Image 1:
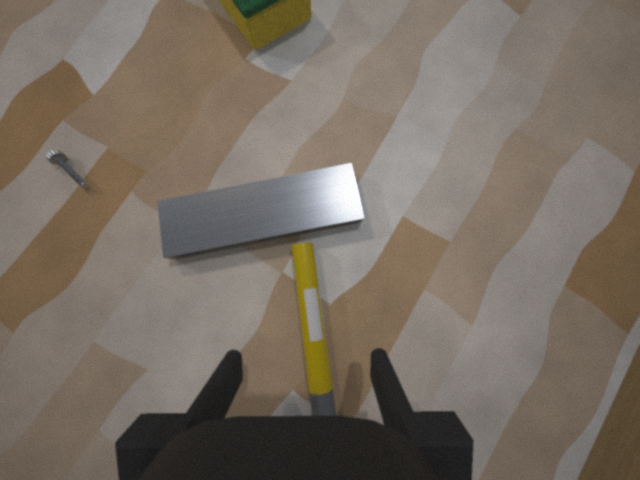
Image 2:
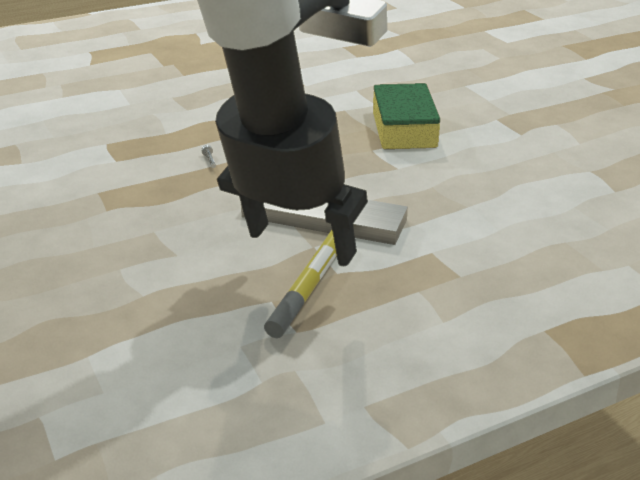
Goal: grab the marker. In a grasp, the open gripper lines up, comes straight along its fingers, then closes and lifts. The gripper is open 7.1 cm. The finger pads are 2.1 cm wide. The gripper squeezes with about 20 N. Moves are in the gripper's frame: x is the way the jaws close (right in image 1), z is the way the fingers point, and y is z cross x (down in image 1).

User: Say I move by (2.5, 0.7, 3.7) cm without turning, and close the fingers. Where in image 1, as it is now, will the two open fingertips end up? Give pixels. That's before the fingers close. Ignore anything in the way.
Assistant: (294, 345) and (395, 344)

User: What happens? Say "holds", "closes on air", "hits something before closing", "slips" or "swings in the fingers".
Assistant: holds
